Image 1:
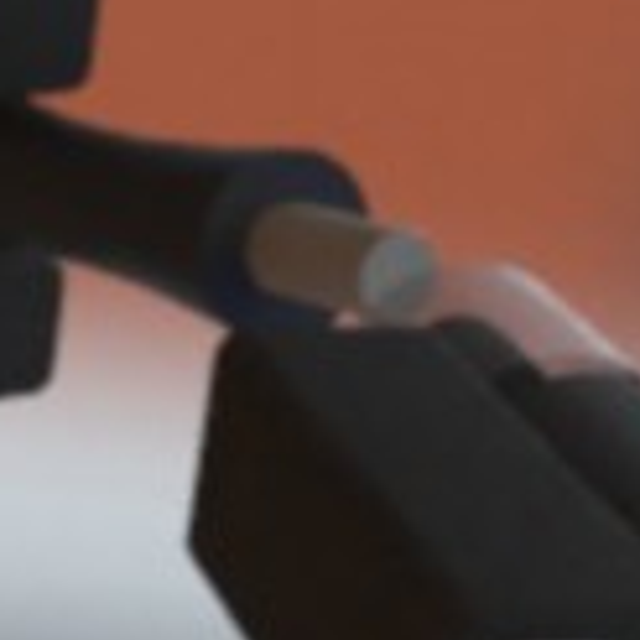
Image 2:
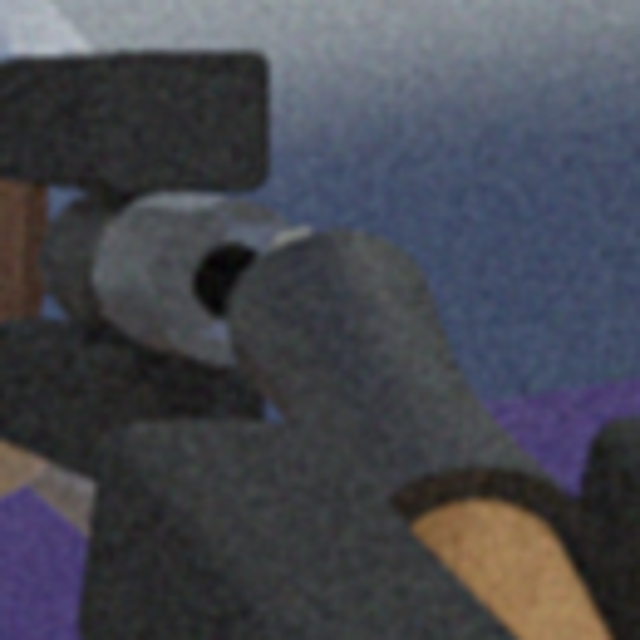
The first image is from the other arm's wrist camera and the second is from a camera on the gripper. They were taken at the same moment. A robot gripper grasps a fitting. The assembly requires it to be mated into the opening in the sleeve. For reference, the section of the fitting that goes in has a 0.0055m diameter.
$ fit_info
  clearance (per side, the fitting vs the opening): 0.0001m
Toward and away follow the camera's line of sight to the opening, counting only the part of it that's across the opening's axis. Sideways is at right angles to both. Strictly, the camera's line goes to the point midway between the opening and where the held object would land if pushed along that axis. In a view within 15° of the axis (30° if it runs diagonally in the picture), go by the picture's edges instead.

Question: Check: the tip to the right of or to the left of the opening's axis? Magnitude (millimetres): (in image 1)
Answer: right, 1 mm
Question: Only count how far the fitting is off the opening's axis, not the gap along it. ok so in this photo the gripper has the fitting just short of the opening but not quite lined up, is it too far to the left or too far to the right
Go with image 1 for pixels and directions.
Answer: too far to the right
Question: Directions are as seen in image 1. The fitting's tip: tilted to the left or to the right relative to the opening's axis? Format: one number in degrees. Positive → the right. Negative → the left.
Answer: 21
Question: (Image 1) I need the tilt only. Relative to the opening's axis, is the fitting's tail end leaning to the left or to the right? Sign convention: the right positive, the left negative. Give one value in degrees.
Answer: -21
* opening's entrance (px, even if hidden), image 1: (452, 364)
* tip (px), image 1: (400, 277)
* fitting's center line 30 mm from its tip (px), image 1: (83, 194)
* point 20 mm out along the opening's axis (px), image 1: (301, 210)
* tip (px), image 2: (300, 267)
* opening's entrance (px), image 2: (231, 282)
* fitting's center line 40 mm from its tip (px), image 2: (454, 540)
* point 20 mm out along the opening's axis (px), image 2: (369, 307)
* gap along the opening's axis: 11 mm
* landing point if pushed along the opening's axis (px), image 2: (231, 256)
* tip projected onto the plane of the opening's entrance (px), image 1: (487, 364)
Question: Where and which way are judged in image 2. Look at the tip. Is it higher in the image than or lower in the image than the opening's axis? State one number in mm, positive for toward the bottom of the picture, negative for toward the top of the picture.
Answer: -2
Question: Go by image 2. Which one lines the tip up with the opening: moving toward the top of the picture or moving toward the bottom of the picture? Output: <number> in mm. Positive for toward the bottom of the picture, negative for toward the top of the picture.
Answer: 2
